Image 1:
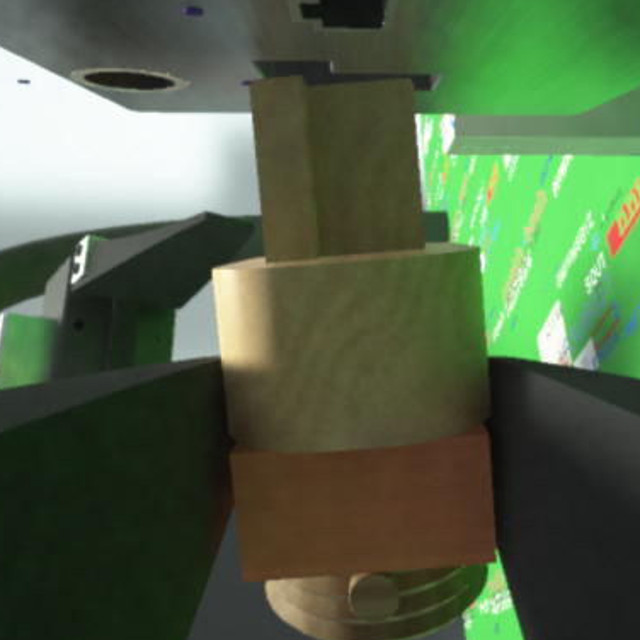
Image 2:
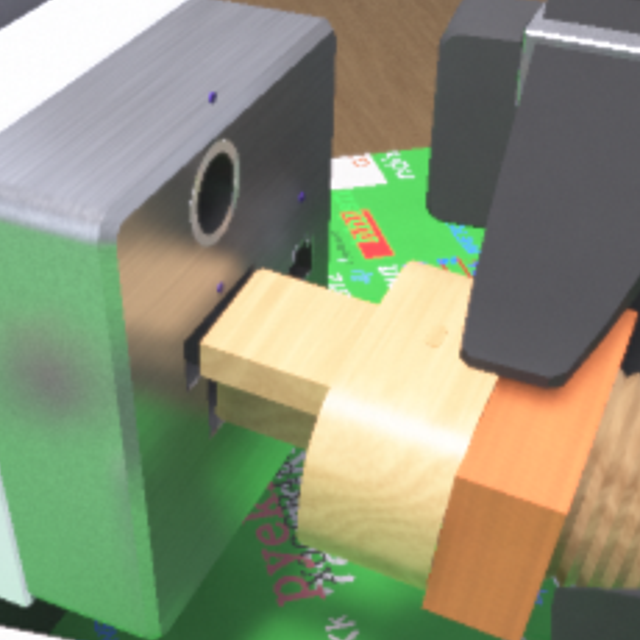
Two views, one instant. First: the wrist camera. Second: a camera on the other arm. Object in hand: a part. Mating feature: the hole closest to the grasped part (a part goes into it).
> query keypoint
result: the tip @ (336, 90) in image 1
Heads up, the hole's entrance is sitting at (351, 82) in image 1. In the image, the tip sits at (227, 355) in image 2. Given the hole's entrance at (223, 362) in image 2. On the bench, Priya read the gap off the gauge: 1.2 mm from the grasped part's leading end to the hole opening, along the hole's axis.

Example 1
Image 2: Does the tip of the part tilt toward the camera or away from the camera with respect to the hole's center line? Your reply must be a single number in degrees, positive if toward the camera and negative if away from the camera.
4
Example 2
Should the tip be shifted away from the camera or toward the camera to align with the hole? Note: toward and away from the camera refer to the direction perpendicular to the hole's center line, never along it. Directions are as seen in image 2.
Away
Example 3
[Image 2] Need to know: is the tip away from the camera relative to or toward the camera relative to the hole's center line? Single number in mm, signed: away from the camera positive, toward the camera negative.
-1.8
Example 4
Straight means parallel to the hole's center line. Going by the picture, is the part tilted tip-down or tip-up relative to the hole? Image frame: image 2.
tip-up
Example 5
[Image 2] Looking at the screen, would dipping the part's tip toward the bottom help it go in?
Yes
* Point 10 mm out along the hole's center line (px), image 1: (351, 143)
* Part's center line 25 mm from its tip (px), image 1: (349, 239)
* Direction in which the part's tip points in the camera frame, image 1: [-0.08, -0.99, -0.09]
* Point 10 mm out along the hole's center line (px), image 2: (269, 376)
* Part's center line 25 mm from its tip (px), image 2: (348, 395)
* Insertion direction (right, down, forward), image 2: [-0.91, -0.28, 0.31]
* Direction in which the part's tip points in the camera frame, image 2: [-0.91, -0.33, 0.24]
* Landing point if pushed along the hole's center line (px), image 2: (222, 353)
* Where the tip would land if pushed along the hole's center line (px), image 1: (336, 83)
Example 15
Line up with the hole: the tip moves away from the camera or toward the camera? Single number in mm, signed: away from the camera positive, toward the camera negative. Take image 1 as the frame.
-0.3
